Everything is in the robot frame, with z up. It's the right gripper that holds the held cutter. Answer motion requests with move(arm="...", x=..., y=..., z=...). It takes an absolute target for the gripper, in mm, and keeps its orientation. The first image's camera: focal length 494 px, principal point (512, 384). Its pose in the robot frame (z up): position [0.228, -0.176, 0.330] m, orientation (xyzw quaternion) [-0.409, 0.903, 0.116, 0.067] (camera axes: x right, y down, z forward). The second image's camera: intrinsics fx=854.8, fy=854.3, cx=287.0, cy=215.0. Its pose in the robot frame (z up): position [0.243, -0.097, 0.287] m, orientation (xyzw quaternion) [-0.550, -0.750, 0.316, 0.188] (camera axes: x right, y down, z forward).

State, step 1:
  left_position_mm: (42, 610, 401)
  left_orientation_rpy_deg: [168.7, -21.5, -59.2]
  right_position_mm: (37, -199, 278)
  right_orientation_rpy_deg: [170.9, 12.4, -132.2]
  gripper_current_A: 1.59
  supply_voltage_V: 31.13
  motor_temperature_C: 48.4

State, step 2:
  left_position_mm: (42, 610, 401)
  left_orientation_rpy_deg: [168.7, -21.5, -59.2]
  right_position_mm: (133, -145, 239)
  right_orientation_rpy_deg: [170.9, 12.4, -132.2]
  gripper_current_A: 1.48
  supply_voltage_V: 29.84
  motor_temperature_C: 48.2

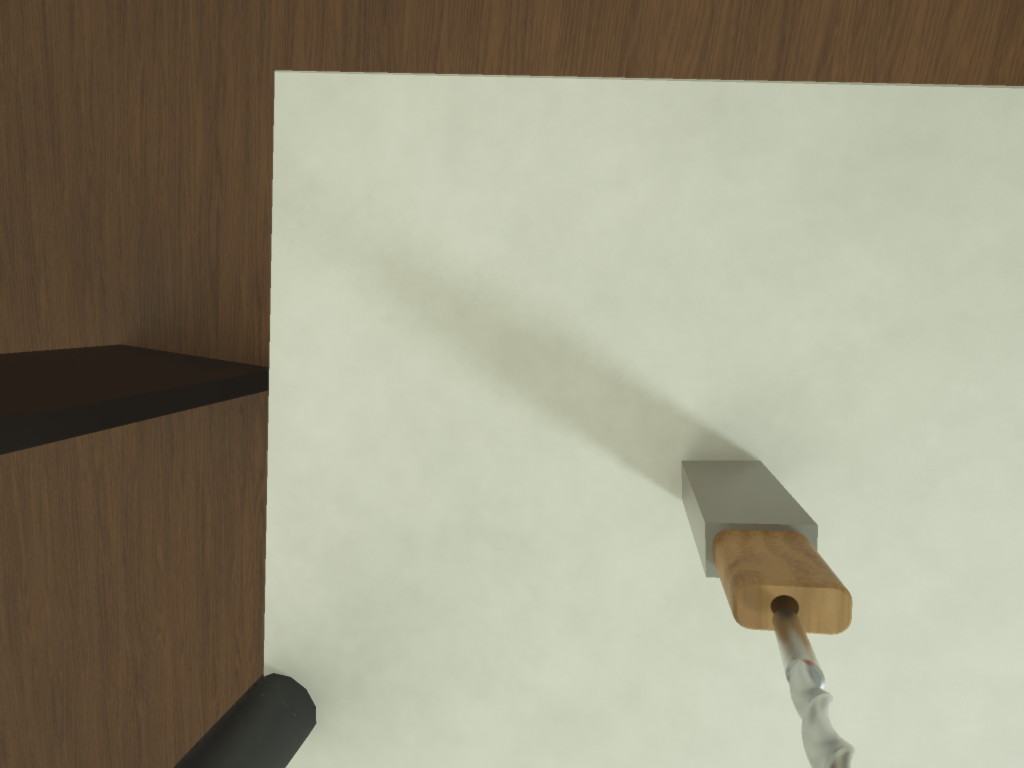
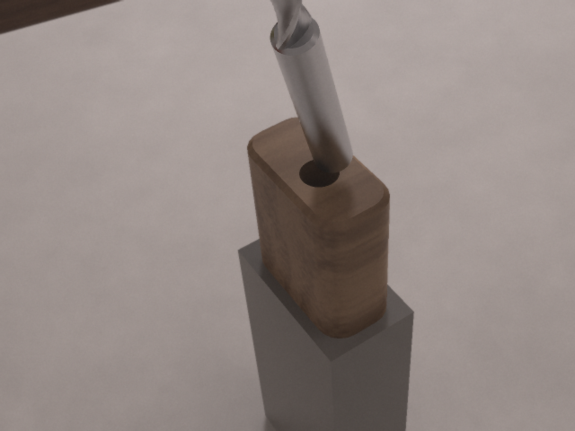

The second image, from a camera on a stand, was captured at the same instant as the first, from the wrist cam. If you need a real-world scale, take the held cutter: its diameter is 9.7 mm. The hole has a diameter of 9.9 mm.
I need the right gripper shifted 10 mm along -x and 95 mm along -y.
move(arm="right", x=123, y=-240, z=239)

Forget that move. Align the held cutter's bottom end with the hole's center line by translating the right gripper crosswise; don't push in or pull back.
move(arm="right", x=136, y=-148, z=239)
